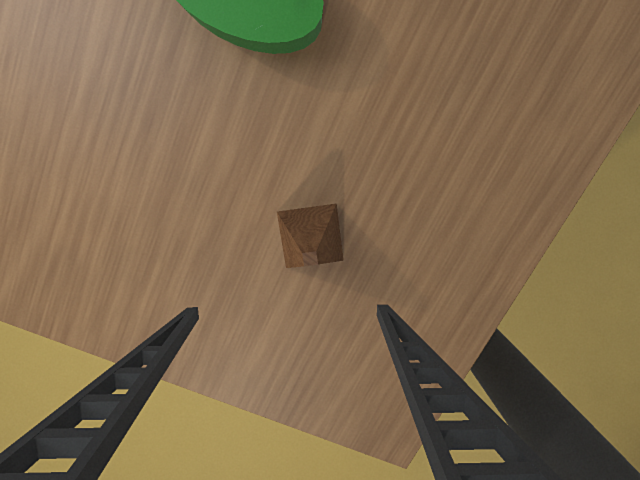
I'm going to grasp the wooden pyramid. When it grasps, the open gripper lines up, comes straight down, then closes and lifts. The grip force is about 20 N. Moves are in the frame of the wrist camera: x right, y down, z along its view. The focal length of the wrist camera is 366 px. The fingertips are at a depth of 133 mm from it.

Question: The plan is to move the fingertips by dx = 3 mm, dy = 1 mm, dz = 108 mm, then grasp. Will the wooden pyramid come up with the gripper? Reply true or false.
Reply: false
